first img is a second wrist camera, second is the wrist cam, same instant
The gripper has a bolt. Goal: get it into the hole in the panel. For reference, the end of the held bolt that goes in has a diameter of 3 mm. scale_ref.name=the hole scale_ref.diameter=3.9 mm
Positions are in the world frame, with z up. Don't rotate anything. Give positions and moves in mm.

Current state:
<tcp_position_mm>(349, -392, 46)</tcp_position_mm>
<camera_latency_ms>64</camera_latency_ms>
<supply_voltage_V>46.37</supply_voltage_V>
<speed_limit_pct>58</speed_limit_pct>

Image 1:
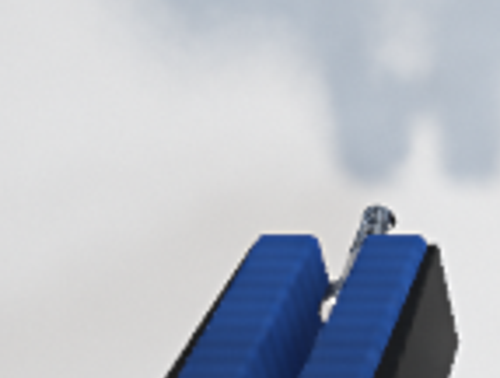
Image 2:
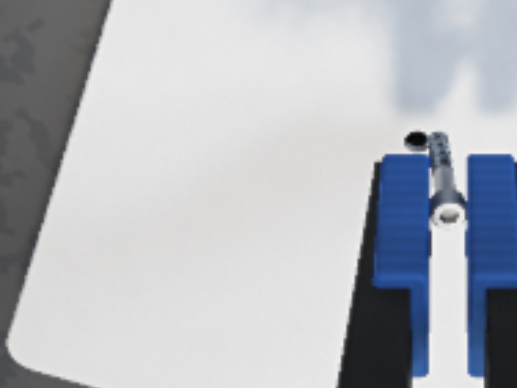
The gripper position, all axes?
(349, -392, 46)
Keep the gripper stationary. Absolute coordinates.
(349, -392, 46)
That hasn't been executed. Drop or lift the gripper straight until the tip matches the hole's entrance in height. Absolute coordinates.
(349, -392, 39)
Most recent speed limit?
58%
